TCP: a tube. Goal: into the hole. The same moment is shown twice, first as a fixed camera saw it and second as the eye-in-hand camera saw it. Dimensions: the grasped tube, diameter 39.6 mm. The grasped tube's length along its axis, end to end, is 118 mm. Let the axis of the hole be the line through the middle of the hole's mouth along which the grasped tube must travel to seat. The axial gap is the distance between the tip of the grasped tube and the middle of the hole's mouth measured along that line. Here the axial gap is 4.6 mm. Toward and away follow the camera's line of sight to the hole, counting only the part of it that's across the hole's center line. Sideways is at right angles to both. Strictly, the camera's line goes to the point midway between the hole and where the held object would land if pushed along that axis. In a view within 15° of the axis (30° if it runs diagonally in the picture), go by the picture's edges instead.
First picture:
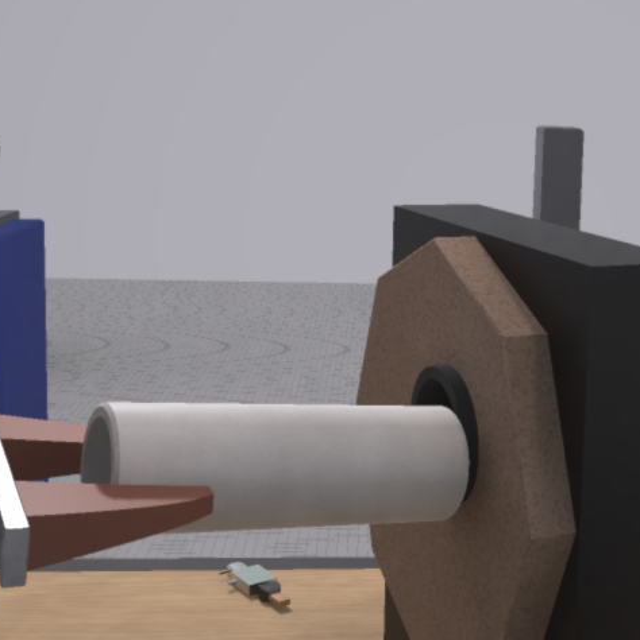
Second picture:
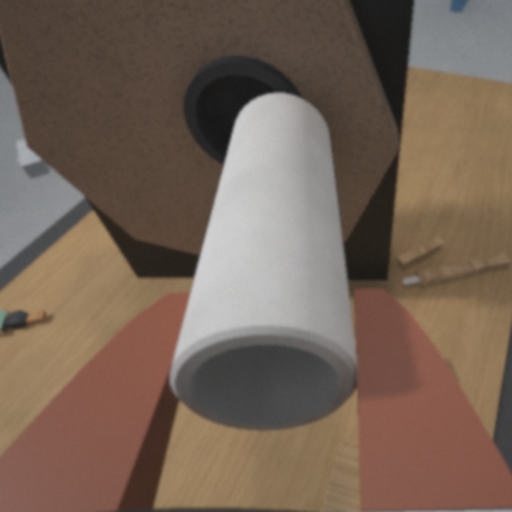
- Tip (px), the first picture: [439, 462]
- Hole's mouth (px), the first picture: [435, 435]
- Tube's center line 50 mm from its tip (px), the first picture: [308, 465]
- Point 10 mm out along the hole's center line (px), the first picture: [409, 438]
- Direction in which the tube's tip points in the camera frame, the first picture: [0.83, 0.09, 0.54]
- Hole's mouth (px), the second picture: [246, 124]
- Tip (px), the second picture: [282, 141]
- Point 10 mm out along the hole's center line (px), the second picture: [242, 138]
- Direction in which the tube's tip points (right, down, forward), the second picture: [-0.09, -0.68, 0.73]
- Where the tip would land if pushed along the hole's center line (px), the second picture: [283, 135]
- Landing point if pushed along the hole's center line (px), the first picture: [451, 461]

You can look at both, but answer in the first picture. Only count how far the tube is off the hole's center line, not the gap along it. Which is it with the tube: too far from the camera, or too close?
Too close to the camera, 12.4 mm.

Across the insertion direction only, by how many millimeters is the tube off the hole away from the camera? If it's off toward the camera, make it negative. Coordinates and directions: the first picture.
-12.4 mm

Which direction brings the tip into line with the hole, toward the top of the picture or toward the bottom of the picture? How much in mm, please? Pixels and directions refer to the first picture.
Up, 9.7 mm

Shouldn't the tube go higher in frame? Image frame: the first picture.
Yes

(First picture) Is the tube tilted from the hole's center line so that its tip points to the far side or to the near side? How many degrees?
Far side, 8.6 deg

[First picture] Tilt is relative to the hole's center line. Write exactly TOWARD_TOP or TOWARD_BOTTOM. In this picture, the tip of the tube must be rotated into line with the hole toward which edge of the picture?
TOWARD_TOP

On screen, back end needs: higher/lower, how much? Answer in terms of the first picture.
Lower, 5.0°

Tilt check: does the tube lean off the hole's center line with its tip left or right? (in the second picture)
Left

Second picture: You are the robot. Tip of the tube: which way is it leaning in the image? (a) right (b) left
b
